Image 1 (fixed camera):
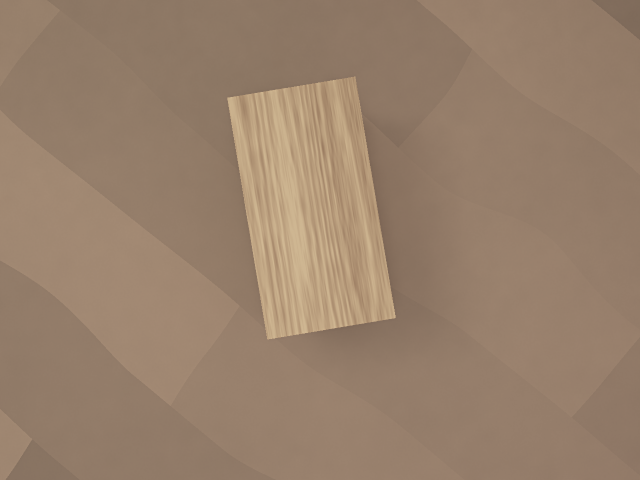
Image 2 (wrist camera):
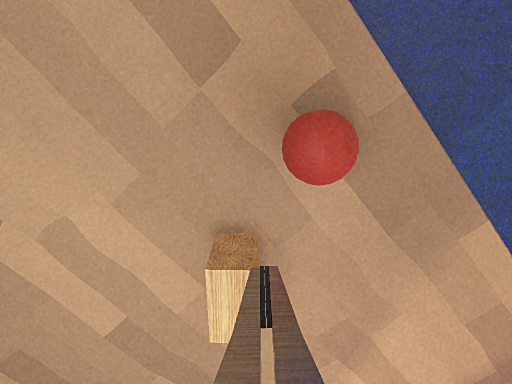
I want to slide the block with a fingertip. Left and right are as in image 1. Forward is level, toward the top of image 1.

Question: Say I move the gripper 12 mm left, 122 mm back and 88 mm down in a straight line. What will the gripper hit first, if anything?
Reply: The block
